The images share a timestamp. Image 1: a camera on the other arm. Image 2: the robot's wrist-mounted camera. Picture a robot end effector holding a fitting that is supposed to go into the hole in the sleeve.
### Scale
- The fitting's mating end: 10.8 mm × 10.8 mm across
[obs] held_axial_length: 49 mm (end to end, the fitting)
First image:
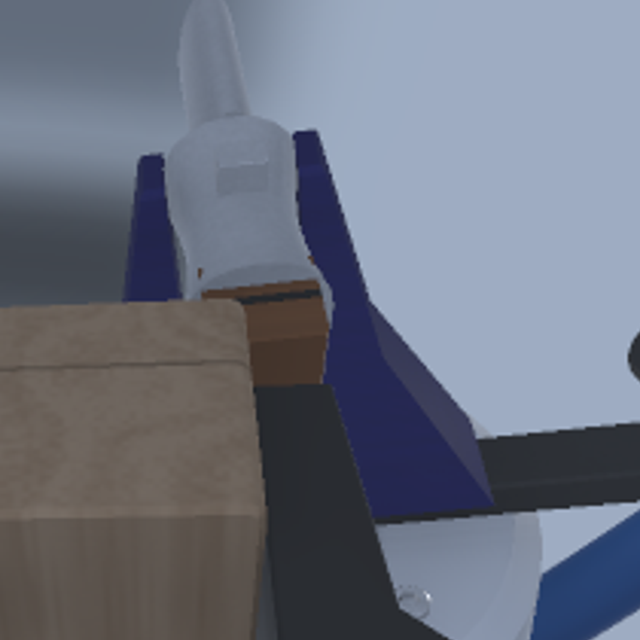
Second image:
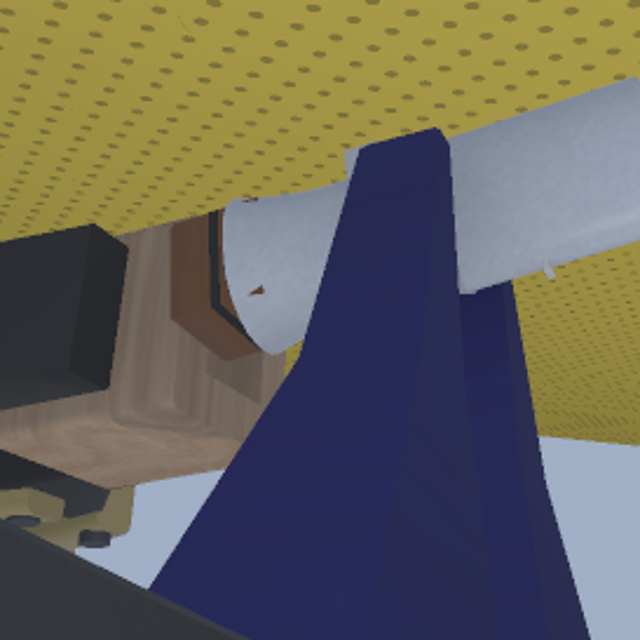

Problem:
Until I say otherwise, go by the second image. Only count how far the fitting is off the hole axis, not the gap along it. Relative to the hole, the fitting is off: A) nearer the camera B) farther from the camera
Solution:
A

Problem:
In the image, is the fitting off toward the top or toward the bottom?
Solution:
Top

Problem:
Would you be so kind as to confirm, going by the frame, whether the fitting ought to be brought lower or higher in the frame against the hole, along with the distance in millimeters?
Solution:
Lower, 5.7 mm

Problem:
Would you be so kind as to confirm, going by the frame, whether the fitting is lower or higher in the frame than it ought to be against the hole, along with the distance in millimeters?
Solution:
Higher, 5.7 mm

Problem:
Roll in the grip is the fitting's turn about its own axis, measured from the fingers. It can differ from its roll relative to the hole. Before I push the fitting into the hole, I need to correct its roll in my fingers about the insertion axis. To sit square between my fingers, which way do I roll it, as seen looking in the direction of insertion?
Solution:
Clockwise

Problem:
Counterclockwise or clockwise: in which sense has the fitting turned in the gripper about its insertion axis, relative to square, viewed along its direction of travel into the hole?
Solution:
Counterclockwise

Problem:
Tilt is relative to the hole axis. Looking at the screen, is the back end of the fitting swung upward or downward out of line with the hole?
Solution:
upward

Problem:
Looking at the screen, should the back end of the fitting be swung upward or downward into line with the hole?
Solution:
downward

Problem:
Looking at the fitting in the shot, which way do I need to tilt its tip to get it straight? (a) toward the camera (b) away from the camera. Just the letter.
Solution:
b

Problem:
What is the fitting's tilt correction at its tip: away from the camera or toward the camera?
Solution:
The tip needs 7.1° away from the camera.

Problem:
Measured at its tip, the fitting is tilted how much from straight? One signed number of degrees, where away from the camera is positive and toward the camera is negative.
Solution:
-7.1°
